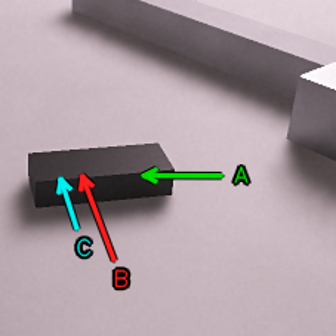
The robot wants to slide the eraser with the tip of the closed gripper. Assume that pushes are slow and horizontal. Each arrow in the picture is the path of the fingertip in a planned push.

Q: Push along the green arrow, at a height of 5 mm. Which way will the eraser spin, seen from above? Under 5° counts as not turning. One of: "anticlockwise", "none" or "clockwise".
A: none
